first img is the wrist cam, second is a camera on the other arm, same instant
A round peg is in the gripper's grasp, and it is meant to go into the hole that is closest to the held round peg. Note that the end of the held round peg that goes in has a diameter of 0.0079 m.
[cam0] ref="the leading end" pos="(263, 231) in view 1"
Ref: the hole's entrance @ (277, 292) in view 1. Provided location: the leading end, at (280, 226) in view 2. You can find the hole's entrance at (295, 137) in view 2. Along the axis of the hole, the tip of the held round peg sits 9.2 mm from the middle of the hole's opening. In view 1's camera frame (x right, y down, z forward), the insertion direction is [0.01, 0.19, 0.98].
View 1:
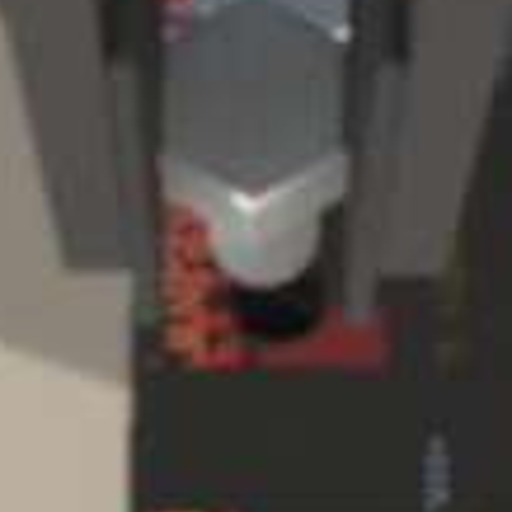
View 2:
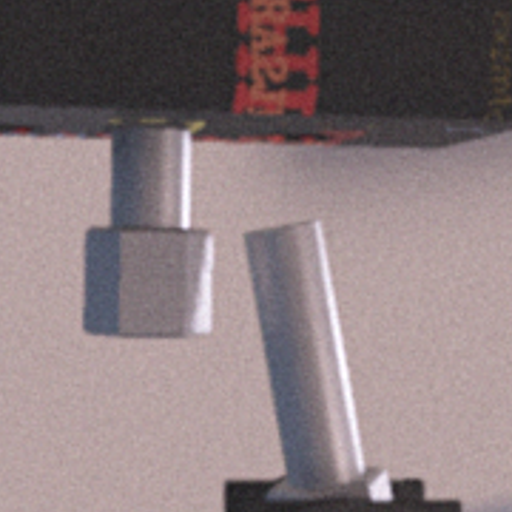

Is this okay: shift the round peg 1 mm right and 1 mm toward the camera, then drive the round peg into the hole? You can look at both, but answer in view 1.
Not yet. Tilt the round peg's back end 11.4 degrees away from the camera, pivoting on its leading end. Then make that move, and guide it straight in.
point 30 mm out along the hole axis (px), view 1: (284, 120)
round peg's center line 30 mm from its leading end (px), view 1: (255, 130)
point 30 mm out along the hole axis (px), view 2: (290, 431)
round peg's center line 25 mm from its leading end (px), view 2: (323, 465)
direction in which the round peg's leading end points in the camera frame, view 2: [-0.18, -0.98, -0.01]
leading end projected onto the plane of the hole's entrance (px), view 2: (282, 137)
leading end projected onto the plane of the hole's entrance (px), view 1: (262, 278)
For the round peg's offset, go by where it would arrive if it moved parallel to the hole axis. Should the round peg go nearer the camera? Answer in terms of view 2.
Yes
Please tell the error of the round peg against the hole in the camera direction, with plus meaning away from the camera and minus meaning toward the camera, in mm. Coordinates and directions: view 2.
+1 mm
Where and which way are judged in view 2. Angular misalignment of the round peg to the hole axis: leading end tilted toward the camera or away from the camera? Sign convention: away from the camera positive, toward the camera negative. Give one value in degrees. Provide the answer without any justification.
-3.5
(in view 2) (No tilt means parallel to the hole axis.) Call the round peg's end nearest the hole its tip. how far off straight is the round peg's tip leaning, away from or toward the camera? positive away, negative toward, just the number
-3.5°
